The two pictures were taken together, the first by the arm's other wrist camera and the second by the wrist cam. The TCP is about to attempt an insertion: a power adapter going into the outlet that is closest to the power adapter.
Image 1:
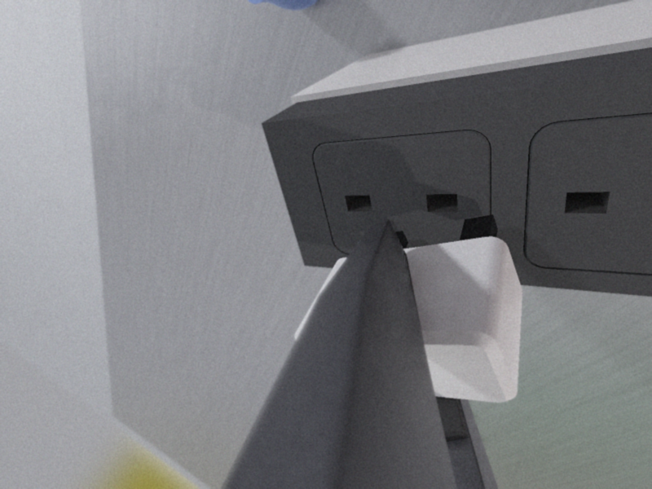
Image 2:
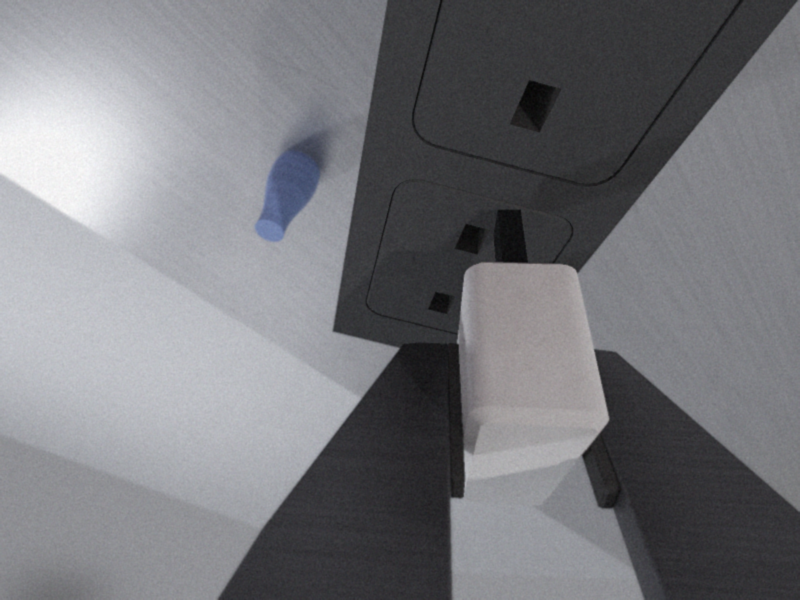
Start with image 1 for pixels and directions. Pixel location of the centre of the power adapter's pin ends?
(435, 230)
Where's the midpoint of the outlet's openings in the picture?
(397, 203)
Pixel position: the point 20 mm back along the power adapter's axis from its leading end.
(416, 285)
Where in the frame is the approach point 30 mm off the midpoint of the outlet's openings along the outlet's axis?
(357, 273)
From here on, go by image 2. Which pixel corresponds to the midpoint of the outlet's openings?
(455, 274)
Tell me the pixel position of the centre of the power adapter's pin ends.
(498, 261)
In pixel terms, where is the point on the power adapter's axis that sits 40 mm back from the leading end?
(515, 463)
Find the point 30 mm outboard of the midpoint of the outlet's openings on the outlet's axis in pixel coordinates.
(443, 398)
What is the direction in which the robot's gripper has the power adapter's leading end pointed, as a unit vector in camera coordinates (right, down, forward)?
[0.08, -0.79, 0.61]
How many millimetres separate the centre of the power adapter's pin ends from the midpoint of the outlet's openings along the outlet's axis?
3 mm
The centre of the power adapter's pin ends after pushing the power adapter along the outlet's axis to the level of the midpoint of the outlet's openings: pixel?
(498, 252)
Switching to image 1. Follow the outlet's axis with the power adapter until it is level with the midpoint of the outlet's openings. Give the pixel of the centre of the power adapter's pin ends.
(437, 225)
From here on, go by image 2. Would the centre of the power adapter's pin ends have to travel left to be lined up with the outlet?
Yes
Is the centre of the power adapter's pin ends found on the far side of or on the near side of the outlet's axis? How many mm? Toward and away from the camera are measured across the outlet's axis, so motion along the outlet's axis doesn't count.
Near side, 7 mm
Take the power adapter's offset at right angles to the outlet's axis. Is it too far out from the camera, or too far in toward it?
Too far in toward the camera, 7 mm.
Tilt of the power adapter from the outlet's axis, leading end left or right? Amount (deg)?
Left, 4°
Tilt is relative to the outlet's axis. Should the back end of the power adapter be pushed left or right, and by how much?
Left, 4°
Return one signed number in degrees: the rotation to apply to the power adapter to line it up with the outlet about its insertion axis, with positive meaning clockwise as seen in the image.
14
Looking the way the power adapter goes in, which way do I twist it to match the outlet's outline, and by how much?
Clockwise, 14°
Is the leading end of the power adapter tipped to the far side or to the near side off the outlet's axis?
Near side
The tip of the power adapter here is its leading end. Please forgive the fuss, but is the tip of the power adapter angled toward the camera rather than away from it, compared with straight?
Yes
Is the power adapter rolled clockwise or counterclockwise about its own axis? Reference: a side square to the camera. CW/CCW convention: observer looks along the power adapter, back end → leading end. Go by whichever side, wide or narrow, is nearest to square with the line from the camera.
Clockwise
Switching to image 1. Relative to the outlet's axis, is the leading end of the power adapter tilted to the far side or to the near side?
Near side
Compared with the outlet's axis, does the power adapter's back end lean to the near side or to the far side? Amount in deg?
Far side, 4°
